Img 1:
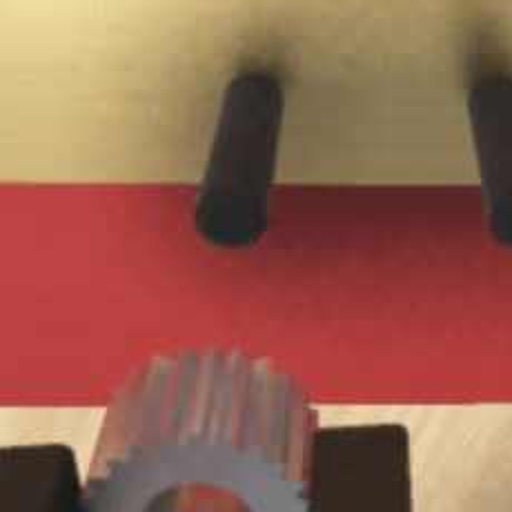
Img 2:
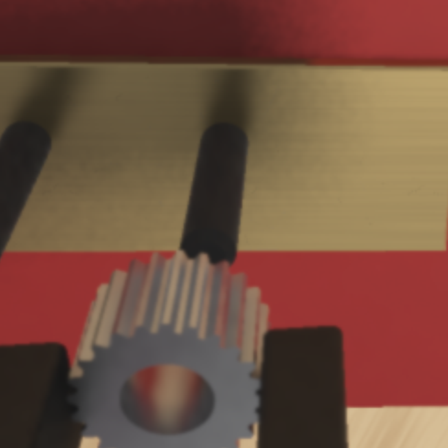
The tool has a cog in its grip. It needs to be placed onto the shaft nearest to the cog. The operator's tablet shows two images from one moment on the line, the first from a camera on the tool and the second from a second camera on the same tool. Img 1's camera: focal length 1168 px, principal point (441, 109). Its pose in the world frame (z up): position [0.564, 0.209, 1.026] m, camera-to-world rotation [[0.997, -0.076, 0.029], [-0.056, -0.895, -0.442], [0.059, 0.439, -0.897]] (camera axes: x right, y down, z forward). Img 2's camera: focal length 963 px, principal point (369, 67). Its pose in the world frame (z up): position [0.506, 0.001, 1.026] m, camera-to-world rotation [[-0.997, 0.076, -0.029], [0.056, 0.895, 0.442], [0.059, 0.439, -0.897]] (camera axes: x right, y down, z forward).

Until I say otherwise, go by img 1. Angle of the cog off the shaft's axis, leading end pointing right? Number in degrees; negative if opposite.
0

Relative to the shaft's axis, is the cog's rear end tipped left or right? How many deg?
0°

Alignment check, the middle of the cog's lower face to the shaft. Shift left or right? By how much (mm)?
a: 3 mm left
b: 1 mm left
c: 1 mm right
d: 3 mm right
a

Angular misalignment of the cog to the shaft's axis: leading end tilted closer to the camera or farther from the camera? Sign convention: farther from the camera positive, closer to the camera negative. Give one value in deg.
0

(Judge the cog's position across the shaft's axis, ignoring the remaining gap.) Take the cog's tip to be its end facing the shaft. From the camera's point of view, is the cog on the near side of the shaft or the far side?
The far side.

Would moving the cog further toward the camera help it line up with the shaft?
Yes

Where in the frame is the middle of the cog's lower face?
(213, 431)

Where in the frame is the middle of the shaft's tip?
(229, 225)

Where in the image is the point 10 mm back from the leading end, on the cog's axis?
(204, 486)

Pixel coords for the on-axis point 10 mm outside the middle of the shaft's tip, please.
(222, 261)

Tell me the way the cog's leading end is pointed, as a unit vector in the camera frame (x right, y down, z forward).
[-0.06, -0.44, 0.90]

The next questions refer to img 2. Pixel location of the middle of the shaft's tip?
(207, 257)

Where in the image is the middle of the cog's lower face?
(180, 323)

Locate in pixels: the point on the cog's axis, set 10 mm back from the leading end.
(173, 368)

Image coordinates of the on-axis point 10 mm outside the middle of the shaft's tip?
(202, 290)

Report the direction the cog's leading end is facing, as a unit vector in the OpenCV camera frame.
[-0.06, -0.44, 0.90]

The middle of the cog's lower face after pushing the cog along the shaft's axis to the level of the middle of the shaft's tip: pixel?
(200, 207)

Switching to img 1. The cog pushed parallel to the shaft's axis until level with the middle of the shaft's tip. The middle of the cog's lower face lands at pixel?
(237, 289)
